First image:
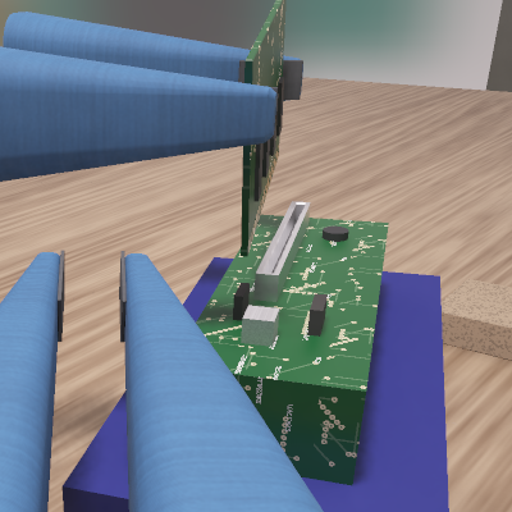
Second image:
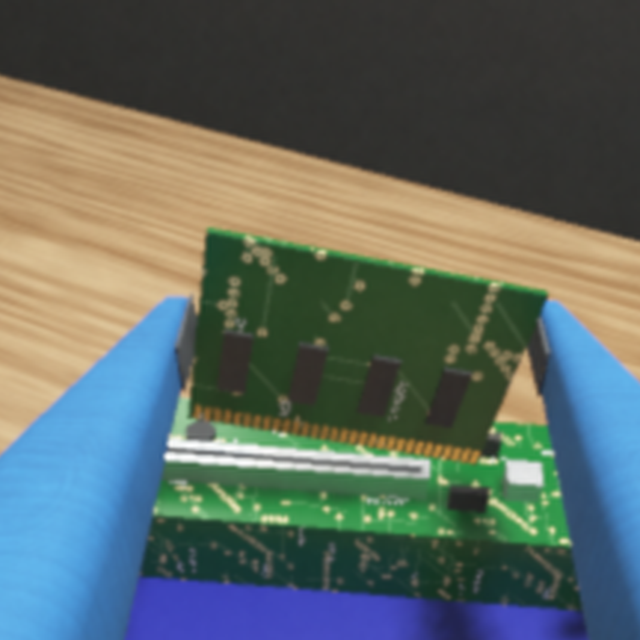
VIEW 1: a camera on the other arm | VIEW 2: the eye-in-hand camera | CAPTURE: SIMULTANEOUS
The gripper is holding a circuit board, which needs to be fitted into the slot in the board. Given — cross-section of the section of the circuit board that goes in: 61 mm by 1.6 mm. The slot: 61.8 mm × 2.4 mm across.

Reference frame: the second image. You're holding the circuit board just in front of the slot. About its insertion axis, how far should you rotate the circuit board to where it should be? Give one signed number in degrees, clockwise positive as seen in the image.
+2°
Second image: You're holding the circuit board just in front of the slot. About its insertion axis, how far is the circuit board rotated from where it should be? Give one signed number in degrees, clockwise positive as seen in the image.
-2°
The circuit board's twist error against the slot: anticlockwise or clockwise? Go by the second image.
The twist error is anticlockwise.
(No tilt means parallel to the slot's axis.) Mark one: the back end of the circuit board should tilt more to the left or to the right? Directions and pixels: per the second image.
left
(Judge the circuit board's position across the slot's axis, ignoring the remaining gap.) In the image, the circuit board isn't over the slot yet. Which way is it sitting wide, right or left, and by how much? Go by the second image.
Right, 11.0 mm
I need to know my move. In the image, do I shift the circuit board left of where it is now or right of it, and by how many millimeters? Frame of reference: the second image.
Left of it, 11.0 mm
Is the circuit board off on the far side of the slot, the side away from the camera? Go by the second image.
No
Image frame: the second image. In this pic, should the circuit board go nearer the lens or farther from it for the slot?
Farther
